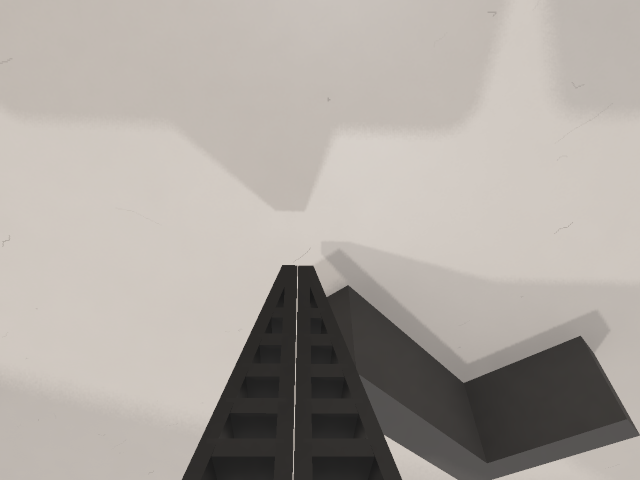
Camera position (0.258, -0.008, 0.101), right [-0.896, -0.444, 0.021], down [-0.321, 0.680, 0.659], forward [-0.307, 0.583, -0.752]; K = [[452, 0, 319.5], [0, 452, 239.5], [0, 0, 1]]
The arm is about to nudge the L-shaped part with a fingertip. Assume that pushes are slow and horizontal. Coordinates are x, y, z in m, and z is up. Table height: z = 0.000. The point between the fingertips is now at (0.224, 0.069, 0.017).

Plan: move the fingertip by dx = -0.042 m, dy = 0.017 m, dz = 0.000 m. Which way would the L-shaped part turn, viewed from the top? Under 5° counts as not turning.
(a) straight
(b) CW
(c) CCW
a

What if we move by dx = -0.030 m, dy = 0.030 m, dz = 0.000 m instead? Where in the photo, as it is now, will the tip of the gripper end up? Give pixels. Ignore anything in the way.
(343, 360)

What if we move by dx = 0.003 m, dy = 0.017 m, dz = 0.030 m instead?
(253, 408)

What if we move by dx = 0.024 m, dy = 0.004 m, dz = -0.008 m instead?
(208, 231)

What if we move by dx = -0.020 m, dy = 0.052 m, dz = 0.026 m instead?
(285, 466)
